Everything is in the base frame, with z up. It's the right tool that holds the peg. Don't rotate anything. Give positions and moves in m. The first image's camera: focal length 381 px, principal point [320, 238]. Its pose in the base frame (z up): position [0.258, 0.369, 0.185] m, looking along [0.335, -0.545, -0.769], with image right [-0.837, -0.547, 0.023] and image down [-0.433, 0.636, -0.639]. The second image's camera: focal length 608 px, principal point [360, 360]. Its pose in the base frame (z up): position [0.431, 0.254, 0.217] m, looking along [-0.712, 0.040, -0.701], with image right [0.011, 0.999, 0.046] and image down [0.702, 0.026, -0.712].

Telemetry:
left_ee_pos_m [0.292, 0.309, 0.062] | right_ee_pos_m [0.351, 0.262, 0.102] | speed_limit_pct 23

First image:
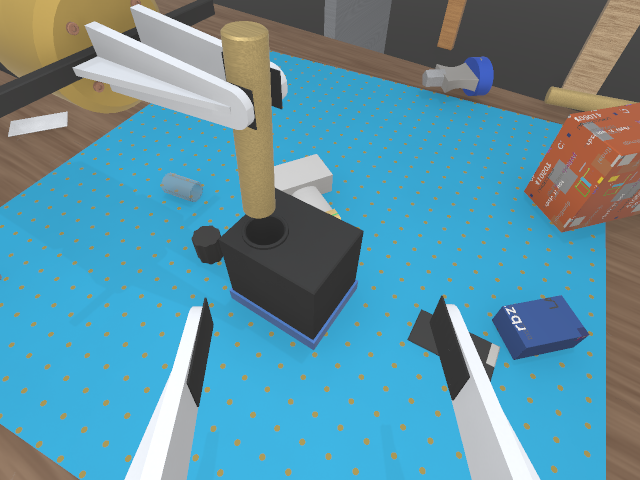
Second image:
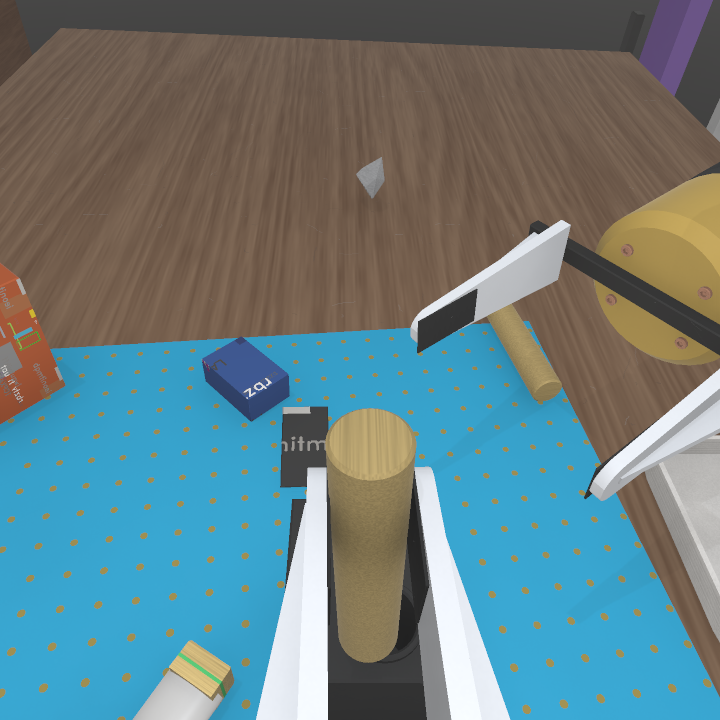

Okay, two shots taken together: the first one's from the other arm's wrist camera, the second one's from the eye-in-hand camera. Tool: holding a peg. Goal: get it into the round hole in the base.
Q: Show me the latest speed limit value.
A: 23%
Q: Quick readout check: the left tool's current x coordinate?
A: 0.292
